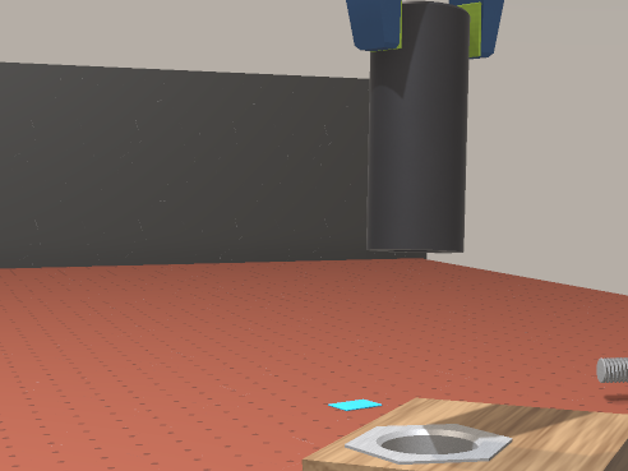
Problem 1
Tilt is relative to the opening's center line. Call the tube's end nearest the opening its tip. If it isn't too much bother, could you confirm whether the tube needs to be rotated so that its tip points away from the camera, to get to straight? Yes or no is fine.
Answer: Yes

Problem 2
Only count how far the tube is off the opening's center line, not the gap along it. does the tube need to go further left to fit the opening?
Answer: no

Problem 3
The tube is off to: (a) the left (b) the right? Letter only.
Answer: a
